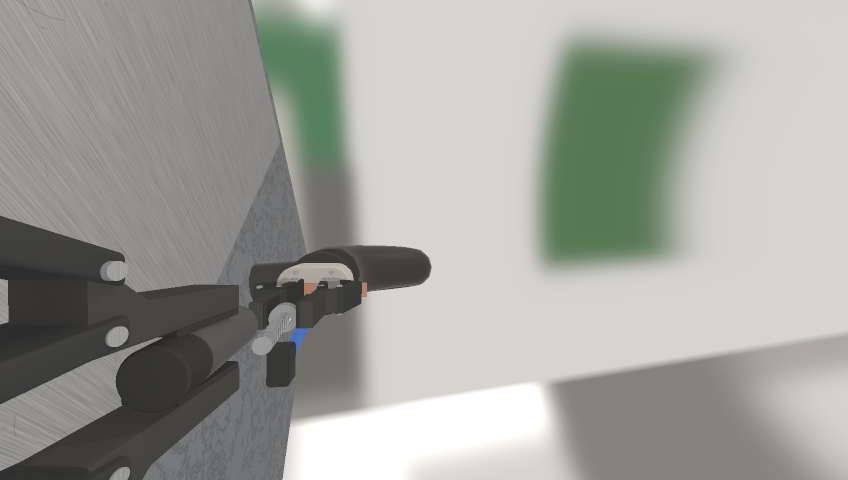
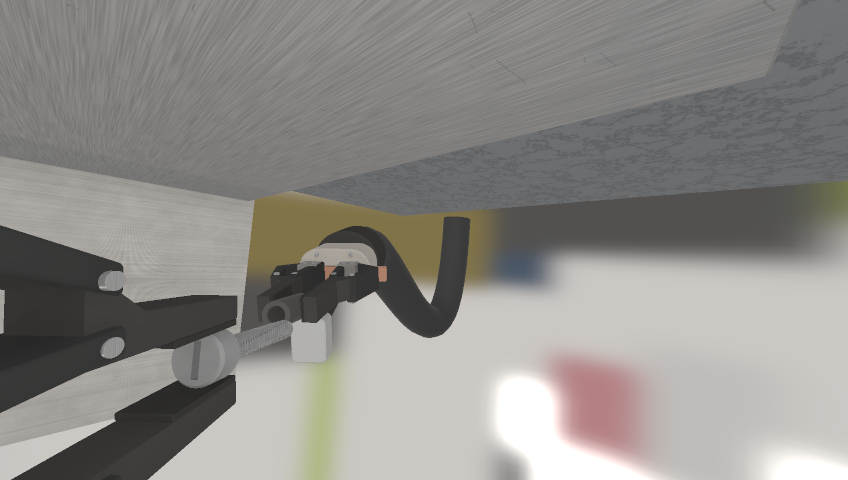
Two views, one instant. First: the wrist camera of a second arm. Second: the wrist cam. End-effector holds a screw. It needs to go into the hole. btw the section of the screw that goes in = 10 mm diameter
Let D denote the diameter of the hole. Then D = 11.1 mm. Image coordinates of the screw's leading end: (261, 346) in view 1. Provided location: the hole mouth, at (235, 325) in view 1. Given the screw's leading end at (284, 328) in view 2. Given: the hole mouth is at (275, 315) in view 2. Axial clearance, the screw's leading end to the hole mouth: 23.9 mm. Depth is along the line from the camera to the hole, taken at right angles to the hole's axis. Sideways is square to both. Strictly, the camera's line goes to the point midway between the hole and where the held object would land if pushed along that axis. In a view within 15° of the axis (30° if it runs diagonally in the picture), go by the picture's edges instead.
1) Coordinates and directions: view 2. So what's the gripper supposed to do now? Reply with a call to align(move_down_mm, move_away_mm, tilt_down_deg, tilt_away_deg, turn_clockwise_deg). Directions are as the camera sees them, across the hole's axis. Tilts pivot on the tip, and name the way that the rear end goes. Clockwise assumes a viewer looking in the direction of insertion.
align(-9.4, 15.6, 4, 2, 0)
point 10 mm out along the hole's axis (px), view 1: (245, 319)
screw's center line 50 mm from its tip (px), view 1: (283, 319)
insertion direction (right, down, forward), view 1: [0.17, 0.02, -0.99]
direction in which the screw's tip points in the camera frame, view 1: [0.24, 0.02, -0.97]
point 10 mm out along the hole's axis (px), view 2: (266, 318)
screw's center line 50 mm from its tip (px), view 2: (218, 352)
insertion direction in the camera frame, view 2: [0.04, 0.05, 1.00]
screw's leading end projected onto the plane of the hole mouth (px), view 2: (303, 319)
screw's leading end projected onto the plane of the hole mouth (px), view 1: (241, 366)

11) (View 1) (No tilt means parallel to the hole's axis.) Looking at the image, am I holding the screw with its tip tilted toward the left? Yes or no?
No

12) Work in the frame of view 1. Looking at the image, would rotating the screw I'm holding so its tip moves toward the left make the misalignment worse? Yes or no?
No
